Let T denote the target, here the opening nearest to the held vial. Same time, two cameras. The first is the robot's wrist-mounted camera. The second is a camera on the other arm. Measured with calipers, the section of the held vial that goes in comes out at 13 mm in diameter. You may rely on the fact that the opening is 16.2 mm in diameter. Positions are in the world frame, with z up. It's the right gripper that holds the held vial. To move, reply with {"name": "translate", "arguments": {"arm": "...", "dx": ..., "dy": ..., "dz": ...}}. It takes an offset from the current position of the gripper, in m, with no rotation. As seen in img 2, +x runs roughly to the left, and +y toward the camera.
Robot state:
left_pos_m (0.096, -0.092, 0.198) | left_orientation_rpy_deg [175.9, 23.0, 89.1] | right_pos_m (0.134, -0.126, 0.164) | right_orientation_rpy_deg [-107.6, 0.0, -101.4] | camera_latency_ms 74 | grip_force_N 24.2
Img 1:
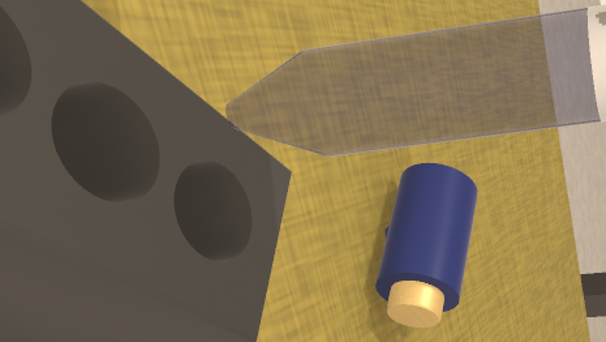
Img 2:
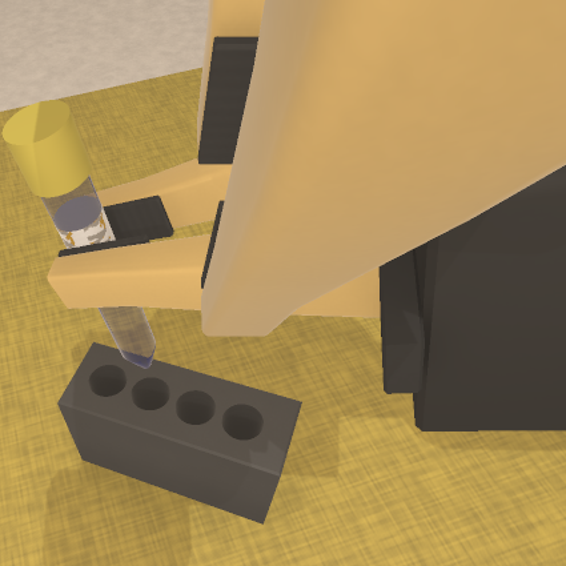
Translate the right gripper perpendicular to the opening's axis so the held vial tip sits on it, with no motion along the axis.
{"name": "translate", "arguments": {"arm": "right", "dx": 0.000, "dy": -0.001, "dz": 0.000}}
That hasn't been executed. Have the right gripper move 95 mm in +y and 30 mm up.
{"name": "translate", "arguments": {"arm": "right", "dx": 0.000, "dy": 0.095, "dz": 0.030}}
